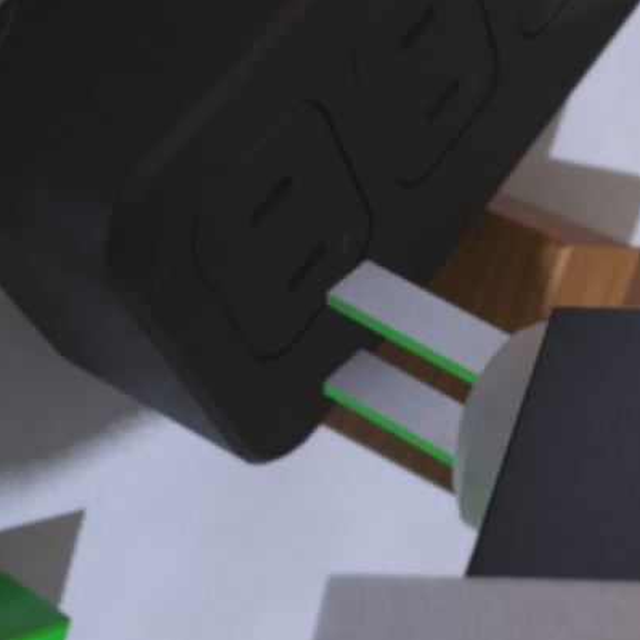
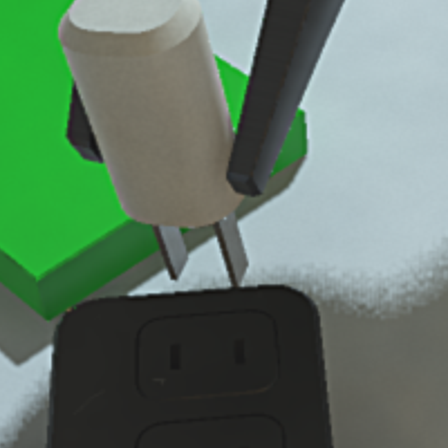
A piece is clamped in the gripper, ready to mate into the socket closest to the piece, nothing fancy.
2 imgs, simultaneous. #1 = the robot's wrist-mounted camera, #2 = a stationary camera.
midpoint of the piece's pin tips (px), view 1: (342, 326)
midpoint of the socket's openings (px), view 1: (289, 235)
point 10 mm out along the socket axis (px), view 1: (359, 267)
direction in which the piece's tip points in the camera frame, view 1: [-0.85, -0.42, 0.32]
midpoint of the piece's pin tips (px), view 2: (210, 273)
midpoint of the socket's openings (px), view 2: (207, 354)
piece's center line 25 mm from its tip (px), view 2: (179, 175)
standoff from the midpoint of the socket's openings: 14.5 mm
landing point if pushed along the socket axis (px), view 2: (218, 324)
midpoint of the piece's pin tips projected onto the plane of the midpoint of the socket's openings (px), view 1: (238, 274)
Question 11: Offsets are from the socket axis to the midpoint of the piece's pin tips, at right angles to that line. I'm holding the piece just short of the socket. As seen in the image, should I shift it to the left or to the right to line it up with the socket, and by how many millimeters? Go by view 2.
To the left, 3.1 mm
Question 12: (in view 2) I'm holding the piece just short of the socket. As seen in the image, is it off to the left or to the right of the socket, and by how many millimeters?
To the right, 3.1 mm
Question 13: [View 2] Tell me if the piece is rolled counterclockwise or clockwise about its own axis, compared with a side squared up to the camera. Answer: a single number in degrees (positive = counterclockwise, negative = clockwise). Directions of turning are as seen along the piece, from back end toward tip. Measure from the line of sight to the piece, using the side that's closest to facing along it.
-31.8
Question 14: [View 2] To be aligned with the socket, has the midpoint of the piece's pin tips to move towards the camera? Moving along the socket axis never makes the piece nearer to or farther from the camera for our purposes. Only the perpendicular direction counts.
yes
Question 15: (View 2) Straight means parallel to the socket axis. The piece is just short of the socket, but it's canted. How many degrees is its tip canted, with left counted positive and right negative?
-6.5°
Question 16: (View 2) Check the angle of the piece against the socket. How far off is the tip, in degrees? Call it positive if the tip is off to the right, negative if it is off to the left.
+6.5°
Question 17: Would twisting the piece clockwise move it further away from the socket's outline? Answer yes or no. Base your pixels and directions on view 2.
Yes
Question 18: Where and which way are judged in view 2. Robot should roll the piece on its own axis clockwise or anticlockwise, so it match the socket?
anticlockwise
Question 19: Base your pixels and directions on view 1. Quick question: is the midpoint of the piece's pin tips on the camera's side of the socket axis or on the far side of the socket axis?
camera's side
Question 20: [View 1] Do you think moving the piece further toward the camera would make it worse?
Yes
